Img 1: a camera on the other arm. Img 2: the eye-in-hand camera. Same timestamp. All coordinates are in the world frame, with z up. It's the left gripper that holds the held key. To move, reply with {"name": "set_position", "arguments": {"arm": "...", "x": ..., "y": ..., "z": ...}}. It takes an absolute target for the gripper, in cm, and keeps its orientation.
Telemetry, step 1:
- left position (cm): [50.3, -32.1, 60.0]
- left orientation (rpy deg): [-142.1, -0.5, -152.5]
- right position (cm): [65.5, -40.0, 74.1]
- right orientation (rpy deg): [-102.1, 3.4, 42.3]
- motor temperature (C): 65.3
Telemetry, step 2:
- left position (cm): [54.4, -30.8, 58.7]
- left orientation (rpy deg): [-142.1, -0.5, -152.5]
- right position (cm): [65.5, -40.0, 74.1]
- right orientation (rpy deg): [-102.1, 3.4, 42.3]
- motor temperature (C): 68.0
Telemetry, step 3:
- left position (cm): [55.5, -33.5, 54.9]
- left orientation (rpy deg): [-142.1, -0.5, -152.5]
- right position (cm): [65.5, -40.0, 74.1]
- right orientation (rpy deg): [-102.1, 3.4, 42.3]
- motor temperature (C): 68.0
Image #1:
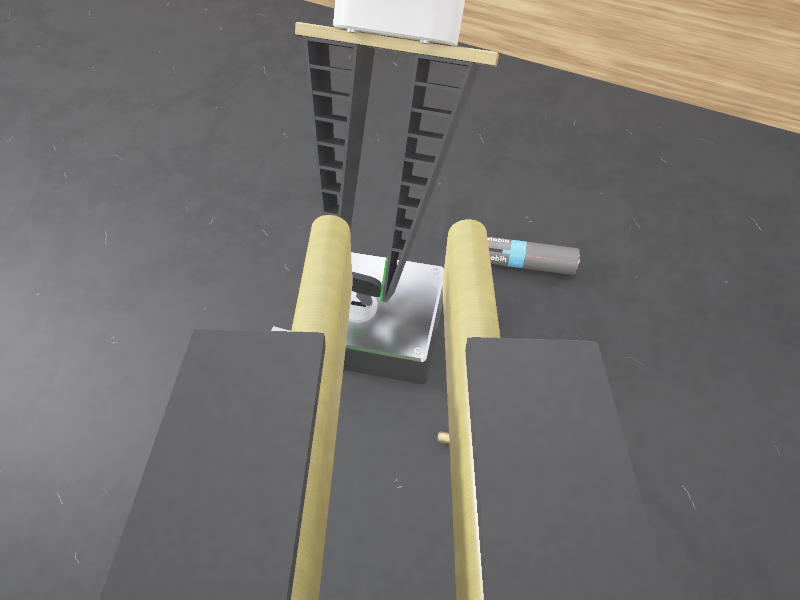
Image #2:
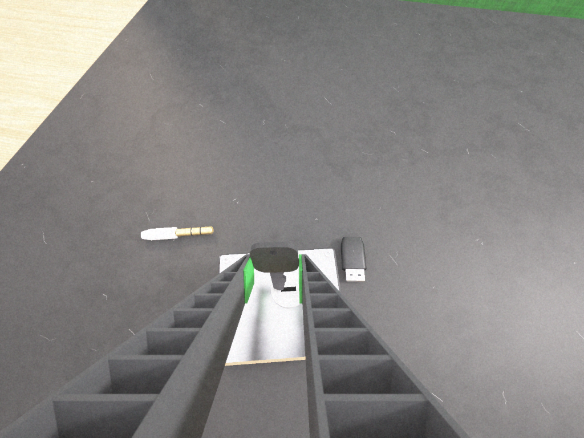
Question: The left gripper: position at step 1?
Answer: [50.3, -32.1, 60.0]
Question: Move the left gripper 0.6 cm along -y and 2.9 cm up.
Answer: {"name": "set_position", "arguments": {"arm": "left", "x": 55.5, "y": -34.1, "z": 57.8}}
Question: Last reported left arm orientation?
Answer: [-142.1, -0.5, -152.5]
